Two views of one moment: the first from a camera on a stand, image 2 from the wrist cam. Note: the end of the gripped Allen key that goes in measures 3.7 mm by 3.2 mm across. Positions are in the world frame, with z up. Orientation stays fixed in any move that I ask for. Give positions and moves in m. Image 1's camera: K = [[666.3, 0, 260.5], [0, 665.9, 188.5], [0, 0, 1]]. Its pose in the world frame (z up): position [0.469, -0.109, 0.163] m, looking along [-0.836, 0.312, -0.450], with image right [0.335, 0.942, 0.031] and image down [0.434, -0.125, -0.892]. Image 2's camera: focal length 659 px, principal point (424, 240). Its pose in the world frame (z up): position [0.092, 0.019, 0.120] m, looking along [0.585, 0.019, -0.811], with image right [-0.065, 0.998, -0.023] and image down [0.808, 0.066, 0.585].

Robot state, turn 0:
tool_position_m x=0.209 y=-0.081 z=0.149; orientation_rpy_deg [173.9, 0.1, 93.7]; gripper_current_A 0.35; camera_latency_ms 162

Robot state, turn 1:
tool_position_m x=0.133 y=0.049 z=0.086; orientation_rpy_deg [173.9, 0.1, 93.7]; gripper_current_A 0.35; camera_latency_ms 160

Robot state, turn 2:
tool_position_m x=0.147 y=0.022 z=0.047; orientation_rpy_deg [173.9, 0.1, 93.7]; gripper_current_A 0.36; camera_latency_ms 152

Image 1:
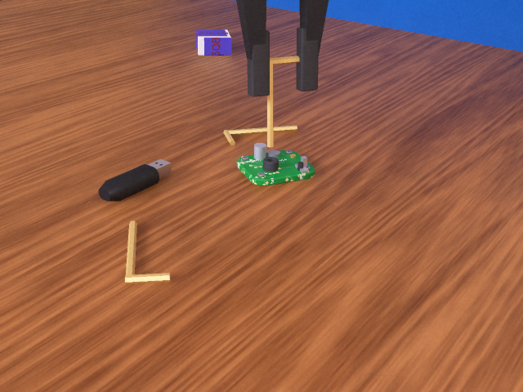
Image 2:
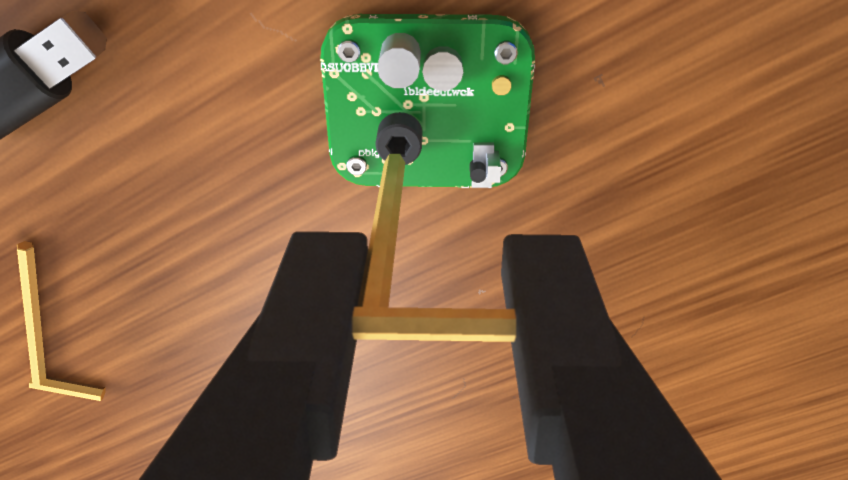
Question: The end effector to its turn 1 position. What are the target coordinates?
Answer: x=0.133 y=0.049 z=0.086

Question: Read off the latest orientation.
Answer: [173.9, 0.1, 93.7]

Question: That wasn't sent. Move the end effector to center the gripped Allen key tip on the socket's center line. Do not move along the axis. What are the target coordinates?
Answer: x=0.148 y=0.022 z=0.047
